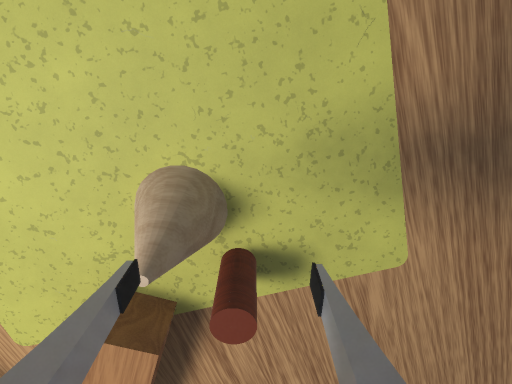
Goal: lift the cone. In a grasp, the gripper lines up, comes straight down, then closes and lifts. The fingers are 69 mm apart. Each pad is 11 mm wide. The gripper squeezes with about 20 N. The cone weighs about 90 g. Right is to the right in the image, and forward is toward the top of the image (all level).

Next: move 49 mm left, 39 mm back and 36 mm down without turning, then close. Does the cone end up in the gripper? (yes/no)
no

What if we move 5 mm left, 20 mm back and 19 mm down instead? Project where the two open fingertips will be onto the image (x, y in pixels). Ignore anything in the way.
(149, 280) and (290, 283)

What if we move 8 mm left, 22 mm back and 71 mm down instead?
(172, 231) and (277, 234)

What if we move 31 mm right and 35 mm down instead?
(225, 228) and (358, 231)
